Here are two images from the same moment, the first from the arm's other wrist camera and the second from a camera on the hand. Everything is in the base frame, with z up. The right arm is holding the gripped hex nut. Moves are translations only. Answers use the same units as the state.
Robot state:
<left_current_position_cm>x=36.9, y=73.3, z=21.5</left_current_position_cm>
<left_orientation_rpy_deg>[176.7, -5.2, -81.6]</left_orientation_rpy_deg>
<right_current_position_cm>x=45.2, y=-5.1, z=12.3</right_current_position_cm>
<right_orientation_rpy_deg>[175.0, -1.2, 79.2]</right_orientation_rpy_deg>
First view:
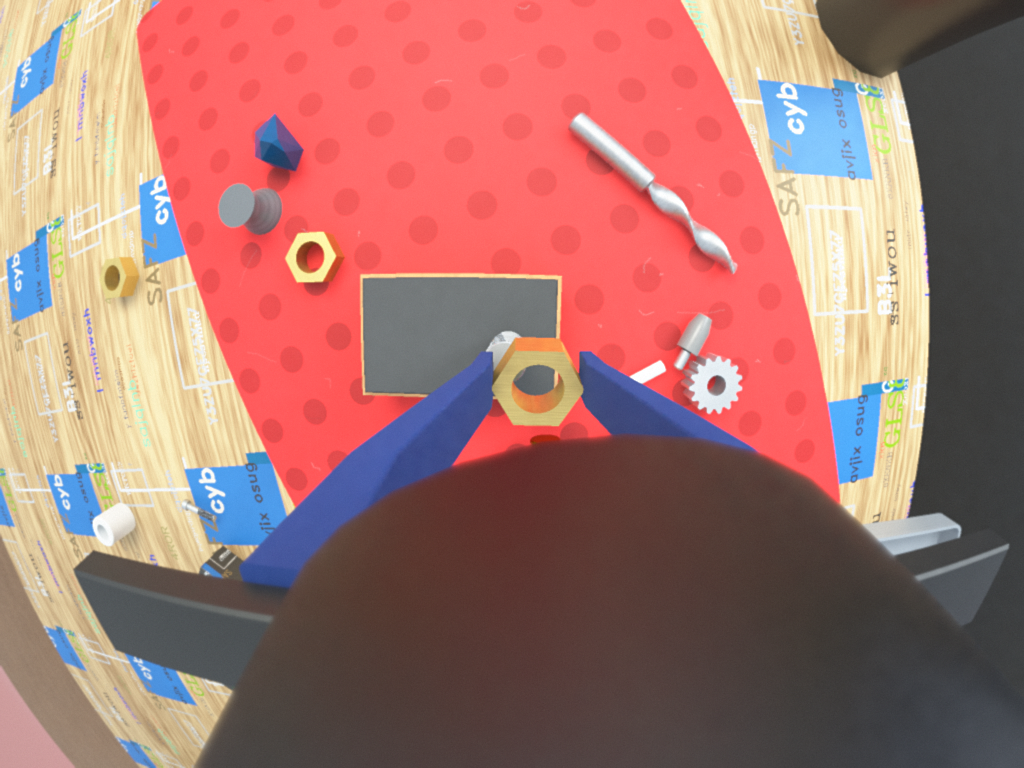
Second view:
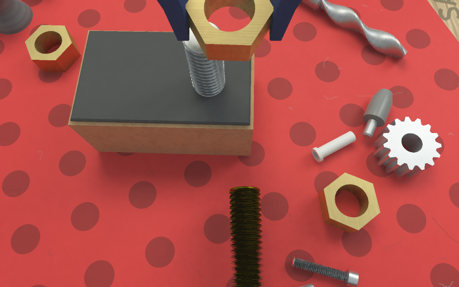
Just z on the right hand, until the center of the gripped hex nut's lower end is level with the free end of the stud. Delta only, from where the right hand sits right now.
x=0.0, y=0.0, z=-0.8
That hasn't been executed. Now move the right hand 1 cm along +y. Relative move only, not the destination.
x=0.0, y=1.0, z=0.0
